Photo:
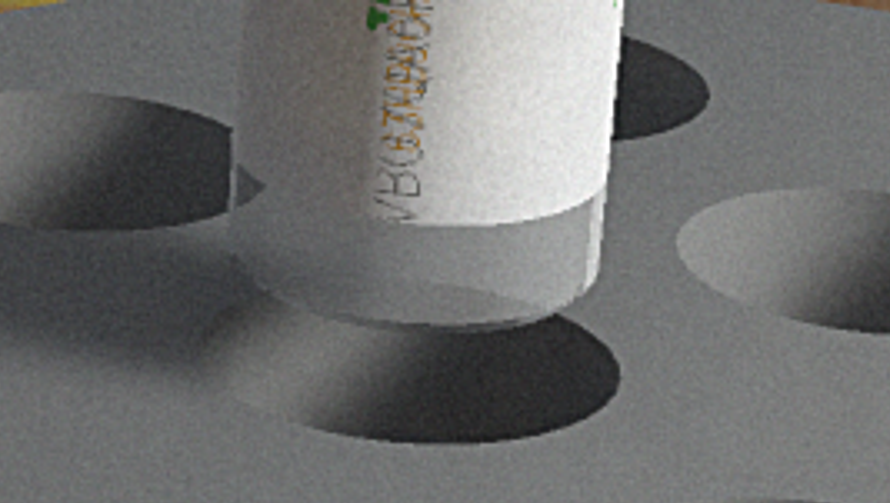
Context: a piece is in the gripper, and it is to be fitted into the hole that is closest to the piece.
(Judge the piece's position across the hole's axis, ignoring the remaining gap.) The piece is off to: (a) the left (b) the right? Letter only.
a

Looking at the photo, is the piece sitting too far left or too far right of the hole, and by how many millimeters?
Too far left, 1 mm
